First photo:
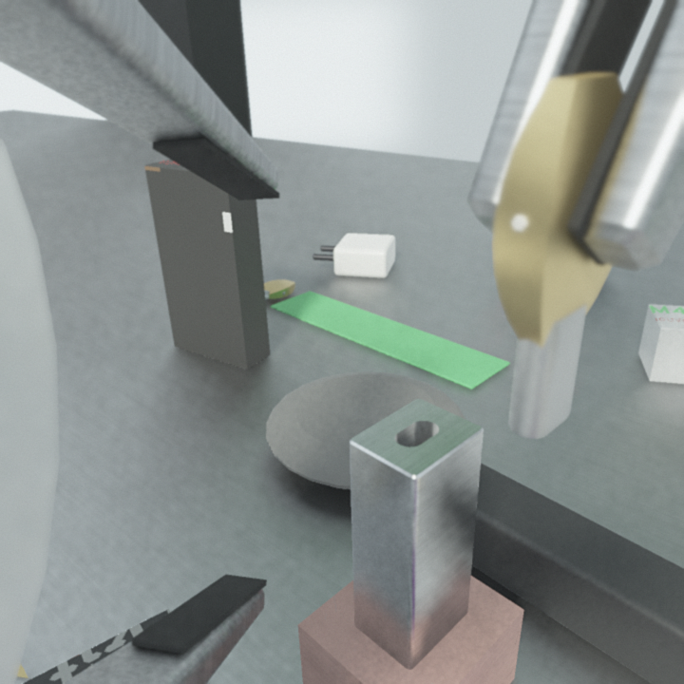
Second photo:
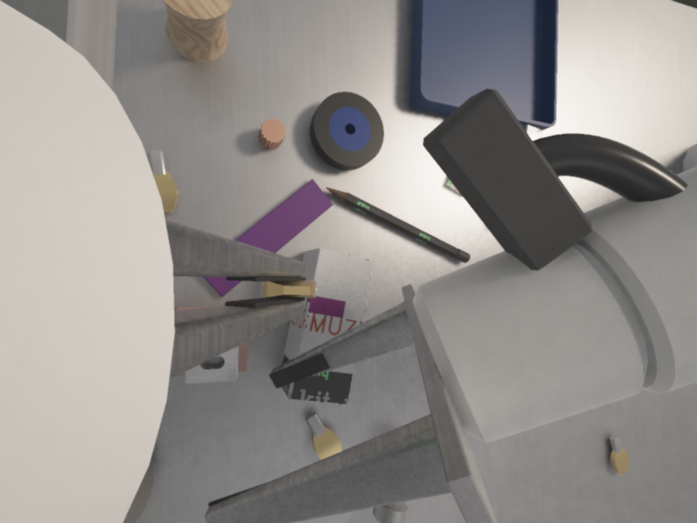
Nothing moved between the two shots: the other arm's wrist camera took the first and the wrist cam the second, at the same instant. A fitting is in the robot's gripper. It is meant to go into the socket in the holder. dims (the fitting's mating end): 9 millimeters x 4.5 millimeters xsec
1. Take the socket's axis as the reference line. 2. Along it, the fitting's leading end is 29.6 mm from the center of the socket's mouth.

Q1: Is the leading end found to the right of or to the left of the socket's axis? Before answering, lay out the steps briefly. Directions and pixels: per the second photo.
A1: Leading end at (276, 285), socket at (212, 362)
Gap along the axis ≈ 29.6 mm
Pushed straight in, it lands at (266, 283)
Its miss has a component of 53.1 px to the right
Scale that way ≈ 2.31 px/mm
Offset = 53.1 / 2.31 = 23.0 mm
So: Right

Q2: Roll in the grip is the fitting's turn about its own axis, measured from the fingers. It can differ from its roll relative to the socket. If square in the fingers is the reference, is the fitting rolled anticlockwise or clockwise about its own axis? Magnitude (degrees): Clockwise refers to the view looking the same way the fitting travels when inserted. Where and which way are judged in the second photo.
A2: 0°

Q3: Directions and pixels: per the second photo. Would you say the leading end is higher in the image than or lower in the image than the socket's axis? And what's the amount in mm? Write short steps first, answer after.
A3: Leading end at (276, 285), socket at (212, 362)
Gap along the axis ≈ 29.6 mm
Pushed straight in, it lands at (266, 283)
Its miss has a component of 76.7 px toward the top of the picture
Scale that way ≈ 2.23 px/mm
Offset = 76.7 / 2.23 = 34.4 mm
So: Higher, 34.4 mm
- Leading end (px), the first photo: (539, 419)
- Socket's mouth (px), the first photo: (417, 433)
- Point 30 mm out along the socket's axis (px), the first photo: (421, 289)
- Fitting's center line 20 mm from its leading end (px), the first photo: (561, 253)
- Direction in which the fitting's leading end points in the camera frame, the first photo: [0.03, 0.90, 0.44]
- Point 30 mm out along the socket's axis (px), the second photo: (212, 381)
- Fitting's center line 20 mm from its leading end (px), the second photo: (286, 288)
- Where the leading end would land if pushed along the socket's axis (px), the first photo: (515, 601)

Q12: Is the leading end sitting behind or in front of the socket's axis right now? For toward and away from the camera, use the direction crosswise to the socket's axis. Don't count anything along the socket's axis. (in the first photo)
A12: In front

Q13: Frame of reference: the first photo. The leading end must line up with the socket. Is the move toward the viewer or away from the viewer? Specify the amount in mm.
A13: Away, 37.6 mm
